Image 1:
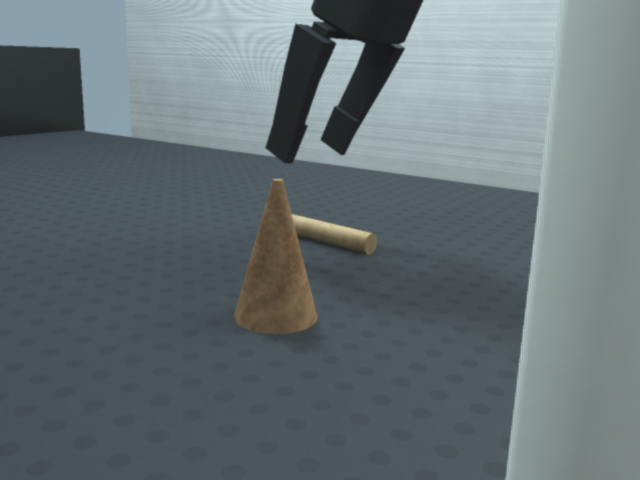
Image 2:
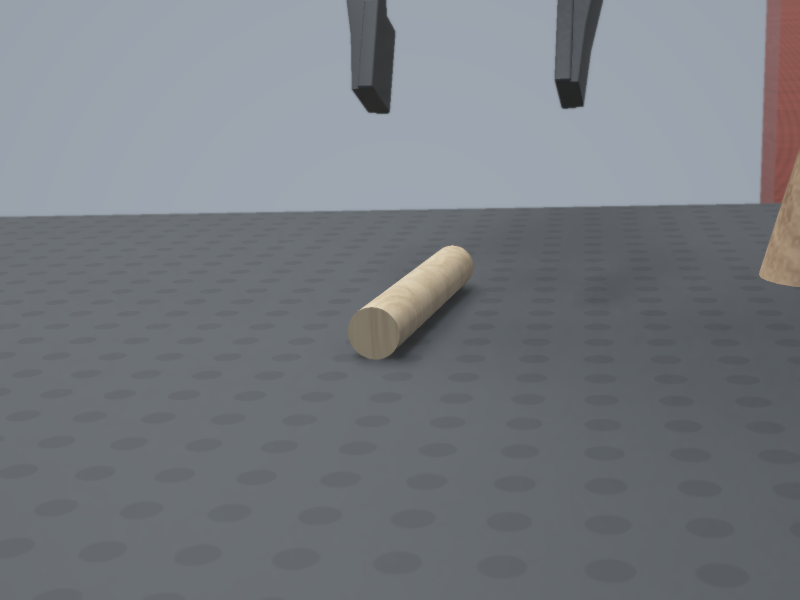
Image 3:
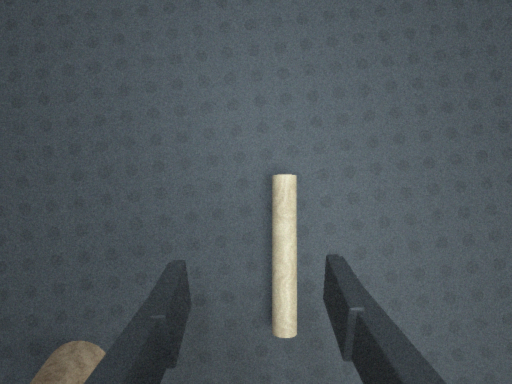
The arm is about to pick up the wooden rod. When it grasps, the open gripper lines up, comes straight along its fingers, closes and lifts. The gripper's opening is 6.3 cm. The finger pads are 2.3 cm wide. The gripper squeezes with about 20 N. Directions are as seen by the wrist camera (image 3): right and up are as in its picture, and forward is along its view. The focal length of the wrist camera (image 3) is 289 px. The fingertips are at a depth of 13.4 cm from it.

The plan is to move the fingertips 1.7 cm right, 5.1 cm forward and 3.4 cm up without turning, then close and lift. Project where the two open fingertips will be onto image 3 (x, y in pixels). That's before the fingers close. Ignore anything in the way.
(233, 204) and (331, 201)

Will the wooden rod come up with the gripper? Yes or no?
No

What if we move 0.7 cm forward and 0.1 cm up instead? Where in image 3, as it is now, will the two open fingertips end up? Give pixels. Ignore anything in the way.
(192, 275) and (320, 270)

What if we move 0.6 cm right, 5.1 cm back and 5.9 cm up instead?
(169, 134) and (388, 127)
